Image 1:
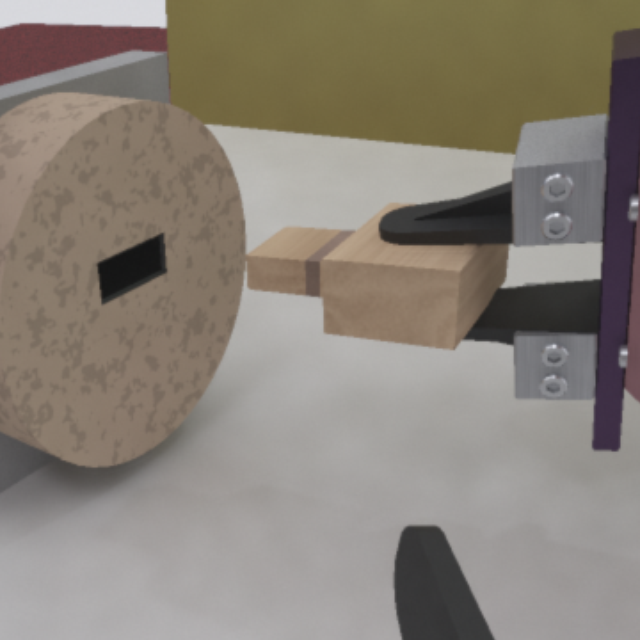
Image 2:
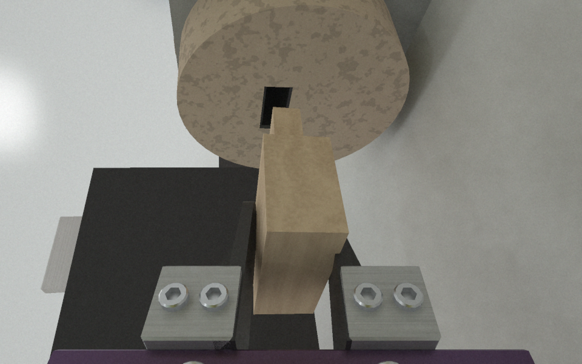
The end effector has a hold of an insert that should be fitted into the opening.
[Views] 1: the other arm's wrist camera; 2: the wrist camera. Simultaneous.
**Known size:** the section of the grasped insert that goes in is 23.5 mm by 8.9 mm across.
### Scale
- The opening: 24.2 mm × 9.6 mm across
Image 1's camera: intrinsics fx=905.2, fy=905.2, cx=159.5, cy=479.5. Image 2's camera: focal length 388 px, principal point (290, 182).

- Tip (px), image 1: (266, 256)
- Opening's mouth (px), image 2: (275, 109)
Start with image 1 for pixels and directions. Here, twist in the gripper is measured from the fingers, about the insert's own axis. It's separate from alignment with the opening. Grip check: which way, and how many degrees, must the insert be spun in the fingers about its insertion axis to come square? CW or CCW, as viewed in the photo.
CCW 8°
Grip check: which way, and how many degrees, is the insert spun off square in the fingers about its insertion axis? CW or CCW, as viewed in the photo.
CW 8°
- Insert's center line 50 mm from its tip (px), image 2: (292, 260)
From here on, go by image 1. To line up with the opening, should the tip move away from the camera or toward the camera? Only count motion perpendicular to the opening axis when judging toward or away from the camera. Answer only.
Toward
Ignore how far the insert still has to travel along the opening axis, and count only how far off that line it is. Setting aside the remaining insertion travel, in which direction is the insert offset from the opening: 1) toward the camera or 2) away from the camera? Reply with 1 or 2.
2
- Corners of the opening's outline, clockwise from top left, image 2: (266, 88), (290, 89), (282, 127), (261, 127)
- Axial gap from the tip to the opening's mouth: 28.9 mm
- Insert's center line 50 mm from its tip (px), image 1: (461, 274)
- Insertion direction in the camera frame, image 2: [-0.10, -0.85, 0.51]
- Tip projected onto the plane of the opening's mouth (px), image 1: (180, 237)
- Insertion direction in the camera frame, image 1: [-0.76, -0.32, 0.57]
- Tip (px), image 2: (281, 133)
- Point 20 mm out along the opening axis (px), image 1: (191, 282)
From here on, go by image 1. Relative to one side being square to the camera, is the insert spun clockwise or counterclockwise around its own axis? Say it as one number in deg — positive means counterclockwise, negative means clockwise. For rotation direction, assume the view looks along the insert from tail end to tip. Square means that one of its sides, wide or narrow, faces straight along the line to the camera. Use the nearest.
21
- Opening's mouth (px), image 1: (133, 268)
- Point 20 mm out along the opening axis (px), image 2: (279, 146)
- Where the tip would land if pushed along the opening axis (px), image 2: (275, 74)
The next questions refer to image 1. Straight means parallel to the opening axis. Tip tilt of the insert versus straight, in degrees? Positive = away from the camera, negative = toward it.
-7°
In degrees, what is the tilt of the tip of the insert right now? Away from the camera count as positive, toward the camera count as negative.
-7°
